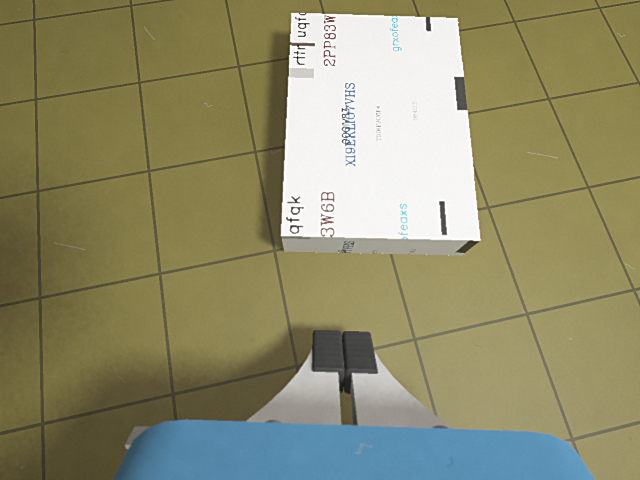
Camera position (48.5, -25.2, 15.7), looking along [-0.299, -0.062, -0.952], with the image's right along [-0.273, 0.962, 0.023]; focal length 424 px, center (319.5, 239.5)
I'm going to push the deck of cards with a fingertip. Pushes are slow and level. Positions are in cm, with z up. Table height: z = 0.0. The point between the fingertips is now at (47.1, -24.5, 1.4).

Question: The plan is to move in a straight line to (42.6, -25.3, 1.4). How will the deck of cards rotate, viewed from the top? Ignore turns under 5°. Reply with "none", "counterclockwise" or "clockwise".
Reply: none

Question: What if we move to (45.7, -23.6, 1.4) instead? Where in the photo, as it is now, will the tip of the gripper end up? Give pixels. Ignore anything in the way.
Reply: (379, 308)

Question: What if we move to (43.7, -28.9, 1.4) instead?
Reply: (250, 214)

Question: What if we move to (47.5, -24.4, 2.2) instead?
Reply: (344, 351)
